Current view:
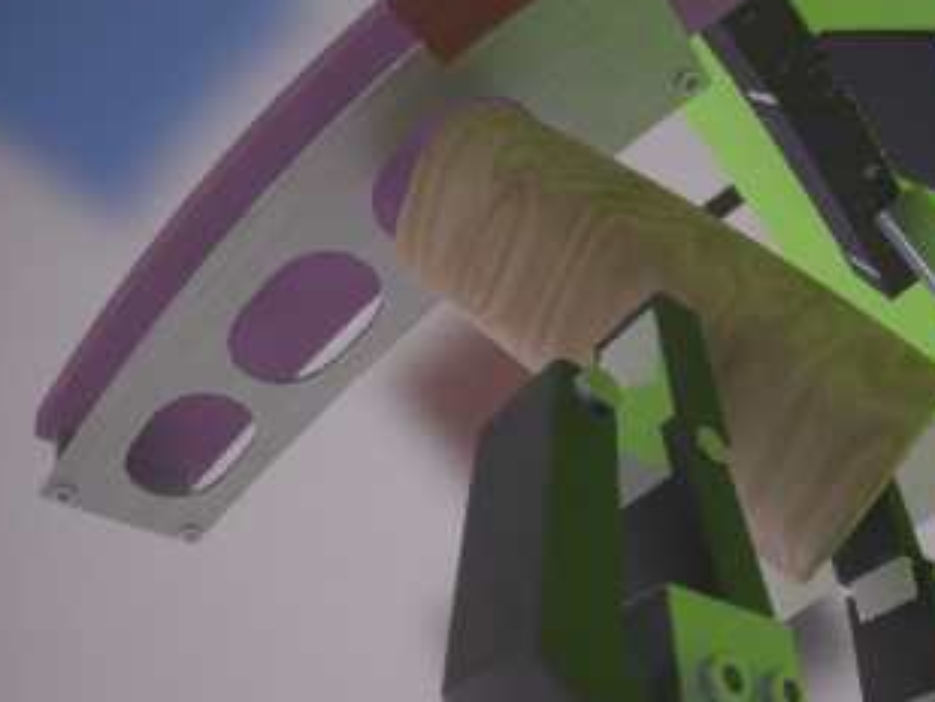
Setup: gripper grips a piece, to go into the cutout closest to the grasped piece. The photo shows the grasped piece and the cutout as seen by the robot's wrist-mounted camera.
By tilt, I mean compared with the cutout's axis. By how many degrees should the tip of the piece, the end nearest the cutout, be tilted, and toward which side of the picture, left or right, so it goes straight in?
19° to the right

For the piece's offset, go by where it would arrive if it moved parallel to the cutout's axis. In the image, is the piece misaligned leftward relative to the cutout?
Yes

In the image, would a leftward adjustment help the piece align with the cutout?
No

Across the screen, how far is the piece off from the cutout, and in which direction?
1.6 mm to the left

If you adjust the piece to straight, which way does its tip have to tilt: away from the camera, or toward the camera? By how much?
Away from the camera, 10 degrees

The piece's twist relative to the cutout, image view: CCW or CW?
CCW

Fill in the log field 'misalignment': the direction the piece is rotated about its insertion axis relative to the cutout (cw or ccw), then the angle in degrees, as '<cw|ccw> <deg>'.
ccw 26

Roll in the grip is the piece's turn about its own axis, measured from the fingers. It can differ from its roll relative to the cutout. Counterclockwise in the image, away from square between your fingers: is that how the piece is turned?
Yes

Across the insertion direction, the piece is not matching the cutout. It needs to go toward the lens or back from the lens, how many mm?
Back from the lens, 6.0 mm.

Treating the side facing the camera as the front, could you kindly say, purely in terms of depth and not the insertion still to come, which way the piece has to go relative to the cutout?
Toward the back
